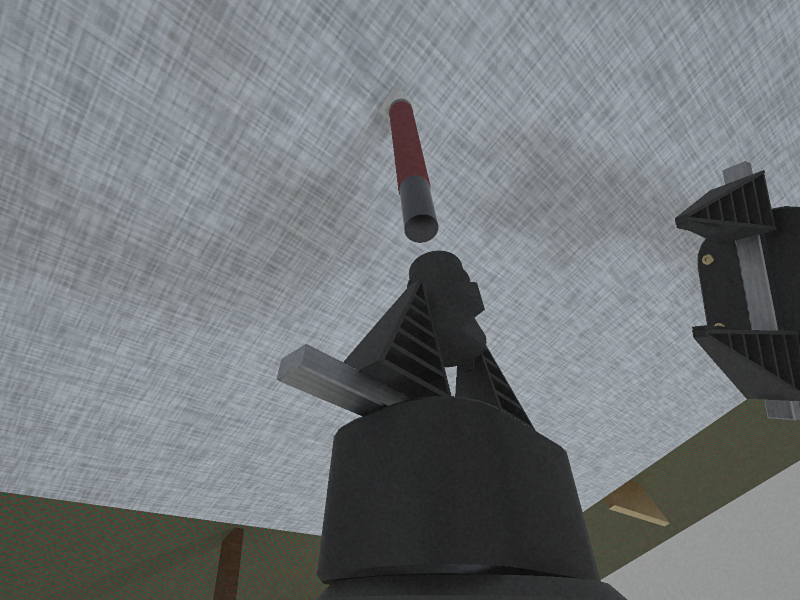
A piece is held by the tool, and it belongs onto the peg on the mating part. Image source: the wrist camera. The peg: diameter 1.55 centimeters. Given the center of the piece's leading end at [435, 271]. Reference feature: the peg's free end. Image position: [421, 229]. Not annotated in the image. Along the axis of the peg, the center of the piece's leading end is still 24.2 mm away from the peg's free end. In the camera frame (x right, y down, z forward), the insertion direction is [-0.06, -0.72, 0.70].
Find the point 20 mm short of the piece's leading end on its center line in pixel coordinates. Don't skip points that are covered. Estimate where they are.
[442, 306]
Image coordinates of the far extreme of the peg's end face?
[424, 242]
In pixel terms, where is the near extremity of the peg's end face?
[418, 214]
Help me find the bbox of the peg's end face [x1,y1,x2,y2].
[404, 214, 438, 242]
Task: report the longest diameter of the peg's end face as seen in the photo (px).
35
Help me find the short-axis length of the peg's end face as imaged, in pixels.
28
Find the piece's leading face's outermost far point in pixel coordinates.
[438, 290]
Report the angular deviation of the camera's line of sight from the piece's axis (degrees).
42
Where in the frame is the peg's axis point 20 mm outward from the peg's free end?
[426, 257]
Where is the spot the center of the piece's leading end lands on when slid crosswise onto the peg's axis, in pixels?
[427, 264]
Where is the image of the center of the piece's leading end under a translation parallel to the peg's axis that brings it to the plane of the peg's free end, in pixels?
[428, 236]
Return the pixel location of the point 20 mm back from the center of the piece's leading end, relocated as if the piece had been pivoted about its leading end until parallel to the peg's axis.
[442, 306]
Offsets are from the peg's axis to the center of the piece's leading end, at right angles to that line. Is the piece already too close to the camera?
No
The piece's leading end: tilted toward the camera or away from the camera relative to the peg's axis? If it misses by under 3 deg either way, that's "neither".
neither
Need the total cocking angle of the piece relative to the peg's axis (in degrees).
0
